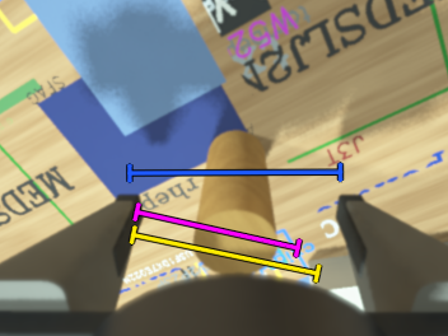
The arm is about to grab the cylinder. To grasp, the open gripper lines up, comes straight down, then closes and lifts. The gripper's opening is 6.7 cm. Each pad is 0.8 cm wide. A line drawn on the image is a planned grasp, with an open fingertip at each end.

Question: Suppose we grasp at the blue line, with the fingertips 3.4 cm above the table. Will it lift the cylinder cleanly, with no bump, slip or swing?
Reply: Yes
